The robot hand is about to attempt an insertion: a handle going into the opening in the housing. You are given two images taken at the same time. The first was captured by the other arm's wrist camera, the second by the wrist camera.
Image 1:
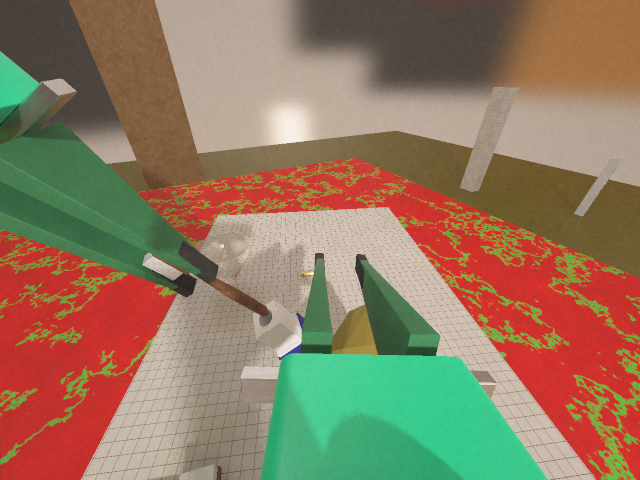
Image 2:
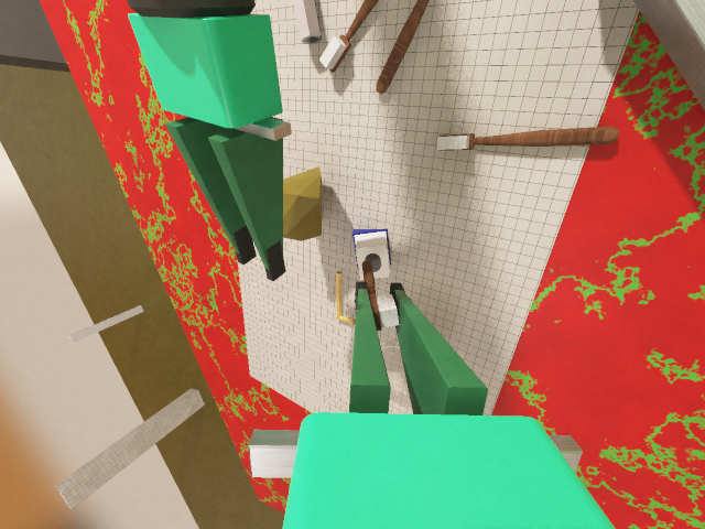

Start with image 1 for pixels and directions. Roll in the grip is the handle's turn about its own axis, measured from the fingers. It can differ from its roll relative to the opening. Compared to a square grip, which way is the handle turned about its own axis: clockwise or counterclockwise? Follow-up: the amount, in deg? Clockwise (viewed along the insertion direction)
Counterclockwise, 11 degrees

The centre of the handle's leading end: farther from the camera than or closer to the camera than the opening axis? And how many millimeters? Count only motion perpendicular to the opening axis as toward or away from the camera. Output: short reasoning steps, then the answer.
Image 1: leading end at (266, 312), opening at (265, 318)
Image 2: leading end at (366, 265), opening at (372, 262)
Let g be the gap along the axis, d the offset away from image 1's camera, and s the offset downward in image 1
s ≈ -4.3 mm
In image 1 it looks 2.0 mm out along the axis: 0.73 g + 0.68 d + 0.01 s = 2.0
In image 2 it looks -5.4 mm across the axis (right is positive): 0.55 d + 0.83 s = -5.4
Solving: g = 5.9 mm, d = -3.3 mm
Answer: Closer, 3.3 mm

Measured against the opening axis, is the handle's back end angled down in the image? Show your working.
Leading end at (266, 312)
50 mm back along its center line: (226, 289)
If it were straight, that would be at (228, 284)
The difference has a component of 5.6 px down in the image
At about 1.39 px/mm, that's 5.6 / 1.39 = 4.0 mm
Its back end leans asin(4.0 / 50) = 5° that way, so its leading end points up in the image
Answer: Yes

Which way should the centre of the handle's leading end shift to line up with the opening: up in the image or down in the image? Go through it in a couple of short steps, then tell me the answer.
Leading end at (266, 312), opening at (265, 318)
Gap along the axis ≈ 5.7 mm
Pushed straight in, it lands at (270, 315)
Its miss has a component of 5.0 px up in the image
Scale that way ≈ 1.16 px/mm
Offset = 5.0 / 1.16 = 4.3 mm
Answer: Down

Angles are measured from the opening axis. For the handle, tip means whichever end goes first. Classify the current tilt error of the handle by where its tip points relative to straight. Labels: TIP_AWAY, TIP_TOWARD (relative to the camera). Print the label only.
TIP_AWAY

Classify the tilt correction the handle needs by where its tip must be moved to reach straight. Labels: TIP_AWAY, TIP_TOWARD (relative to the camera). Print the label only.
TIP_TOWARD

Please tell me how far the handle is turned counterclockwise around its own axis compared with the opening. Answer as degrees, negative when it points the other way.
1
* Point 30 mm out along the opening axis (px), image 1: (244, 302)
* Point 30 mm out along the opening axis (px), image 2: (373, 275)
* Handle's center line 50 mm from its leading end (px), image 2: (369, 284)
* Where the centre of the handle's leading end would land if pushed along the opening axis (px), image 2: (366, 262)
